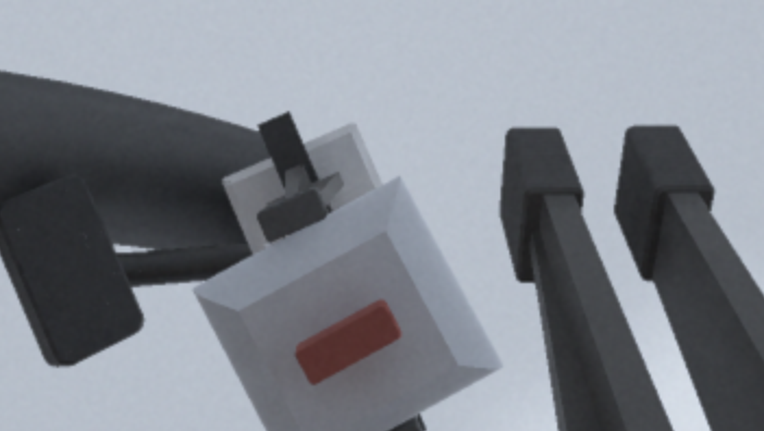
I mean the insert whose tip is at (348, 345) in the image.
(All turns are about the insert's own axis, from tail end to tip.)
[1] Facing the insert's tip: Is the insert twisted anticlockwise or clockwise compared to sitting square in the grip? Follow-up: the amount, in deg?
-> anticlockwise, 5 deg

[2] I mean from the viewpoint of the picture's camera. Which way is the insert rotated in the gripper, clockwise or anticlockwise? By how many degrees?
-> anticlockwise, 5 deg
